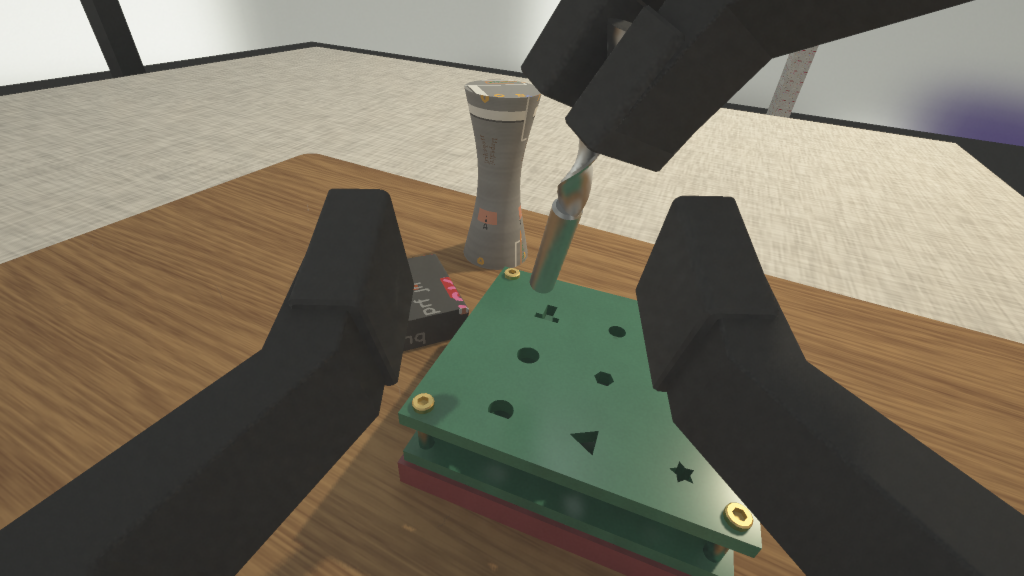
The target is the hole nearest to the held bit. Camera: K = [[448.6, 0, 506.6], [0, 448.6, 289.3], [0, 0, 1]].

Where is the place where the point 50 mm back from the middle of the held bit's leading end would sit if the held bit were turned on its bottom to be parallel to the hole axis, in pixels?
[562, 112]

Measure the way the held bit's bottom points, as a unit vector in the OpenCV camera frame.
[-0.12, 0.54, 0.83]

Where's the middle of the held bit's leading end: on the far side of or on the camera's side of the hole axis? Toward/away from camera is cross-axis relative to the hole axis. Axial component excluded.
camera's side

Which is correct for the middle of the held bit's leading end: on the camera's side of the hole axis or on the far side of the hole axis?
camera's side

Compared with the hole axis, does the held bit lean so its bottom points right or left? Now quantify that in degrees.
left, 7°

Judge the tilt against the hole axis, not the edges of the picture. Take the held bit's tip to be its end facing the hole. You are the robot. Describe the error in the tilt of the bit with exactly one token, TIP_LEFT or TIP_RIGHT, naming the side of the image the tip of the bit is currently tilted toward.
TIP_LEFT

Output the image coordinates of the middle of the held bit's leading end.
[541, 284]

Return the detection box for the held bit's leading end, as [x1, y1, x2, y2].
[531, 275, 551, 292]

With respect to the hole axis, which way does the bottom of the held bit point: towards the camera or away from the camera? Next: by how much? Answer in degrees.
away, 20°

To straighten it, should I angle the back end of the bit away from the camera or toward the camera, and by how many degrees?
Away from the camera, 20 degrees

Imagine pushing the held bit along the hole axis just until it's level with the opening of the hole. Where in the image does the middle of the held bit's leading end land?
[532, 359]

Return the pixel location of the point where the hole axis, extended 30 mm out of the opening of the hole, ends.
[536, 285]

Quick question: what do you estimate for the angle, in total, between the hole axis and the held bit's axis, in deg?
21°
